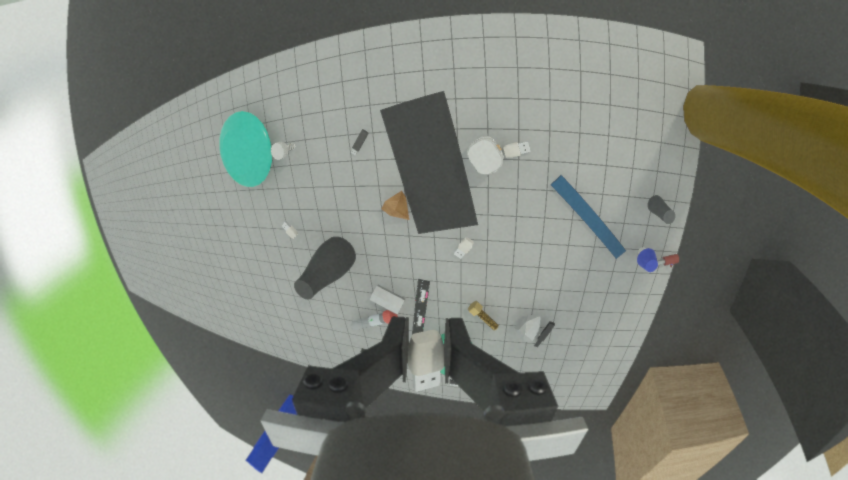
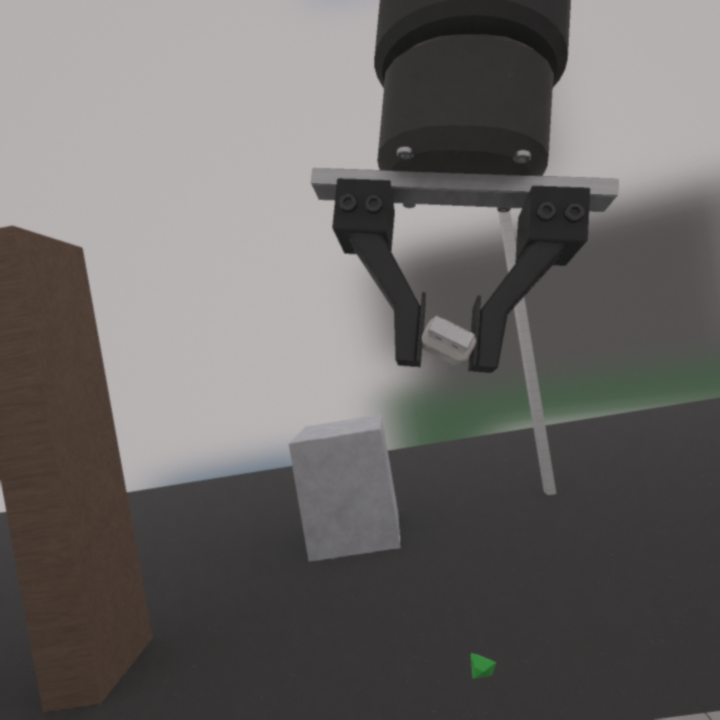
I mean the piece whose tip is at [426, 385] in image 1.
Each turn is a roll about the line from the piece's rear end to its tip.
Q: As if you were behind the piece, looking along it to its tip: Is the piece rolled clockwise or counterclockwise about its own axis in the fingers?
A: counterclockwise

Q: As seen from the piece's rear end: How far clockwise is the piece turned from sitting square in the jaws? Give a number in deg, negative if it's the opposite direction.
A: -22

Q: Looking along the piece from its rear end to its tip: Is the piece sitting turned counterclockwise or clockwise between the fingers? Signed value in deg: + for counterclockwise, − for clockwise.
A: 22
